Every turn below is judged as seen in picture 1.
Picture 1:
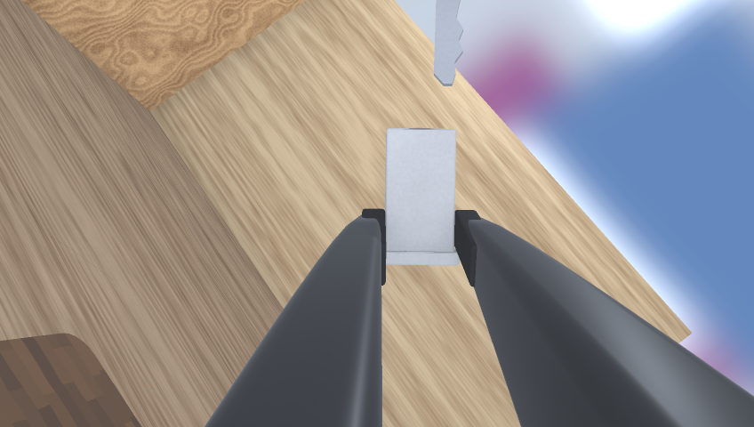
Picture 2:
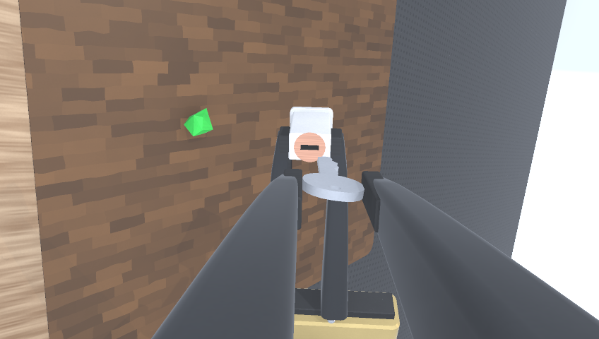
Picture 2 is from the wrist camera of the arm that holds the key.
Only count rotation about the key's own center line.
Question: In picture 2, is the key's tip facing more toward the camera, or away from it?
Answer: Away
